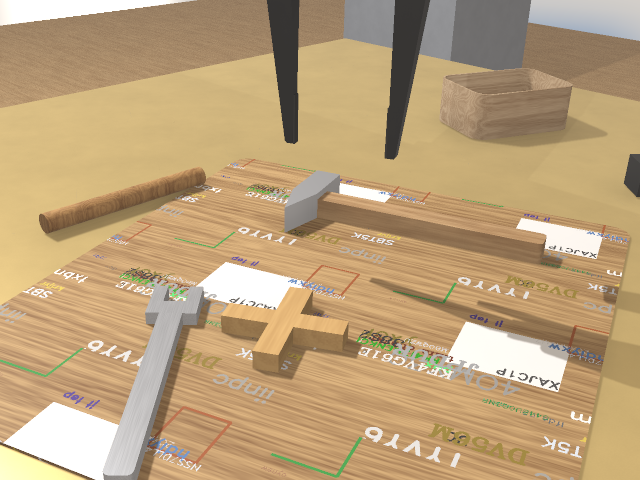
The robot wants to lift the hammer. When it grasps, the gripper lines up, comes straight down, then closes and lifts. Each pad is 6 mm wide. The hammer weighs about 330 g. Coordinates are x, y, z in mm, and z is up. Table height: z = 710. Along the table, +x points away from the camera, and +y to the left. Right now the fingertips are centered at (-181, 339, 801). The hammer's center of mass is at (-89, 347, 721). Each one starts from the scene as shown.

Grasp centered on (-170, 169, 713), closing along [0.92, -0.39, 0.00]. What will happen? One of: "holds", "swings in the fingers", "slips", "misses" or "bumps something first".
misses

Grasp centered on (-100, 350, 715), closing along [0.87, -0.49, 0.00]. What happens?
It's held firmly, and lifts cleanly.

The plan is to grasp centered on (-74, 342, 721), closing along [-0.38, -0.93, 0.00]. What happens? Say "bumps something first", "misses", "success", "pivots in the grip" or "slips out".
success
